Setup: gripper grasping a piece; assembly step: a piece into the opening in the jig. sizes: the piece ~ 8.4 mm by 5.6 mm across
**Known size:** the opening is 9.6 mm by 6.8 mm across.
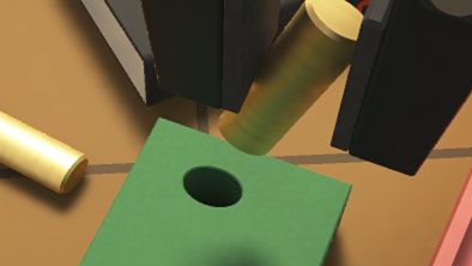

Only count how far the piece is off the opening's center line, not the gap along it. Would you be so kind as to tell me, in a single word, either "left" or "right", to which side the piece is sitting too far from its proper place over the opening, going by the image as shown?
right

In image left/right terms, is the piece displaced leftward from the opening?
No

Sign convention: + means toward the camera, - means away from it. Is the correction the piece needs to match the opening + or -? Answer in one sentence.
The correction is -.

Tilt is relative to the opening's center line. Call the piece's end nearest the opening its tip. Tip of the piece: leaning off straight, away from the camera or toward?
Away

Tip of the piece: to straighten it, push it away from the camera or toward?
Toward

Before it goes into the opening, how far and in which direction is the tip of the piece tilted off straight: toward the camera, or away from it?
6° away from the camera

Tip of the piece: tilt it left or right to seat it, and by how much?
Right by 19°

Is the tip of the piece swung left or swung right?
It's swung left.

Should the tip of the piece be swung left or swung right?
It should be swung right.
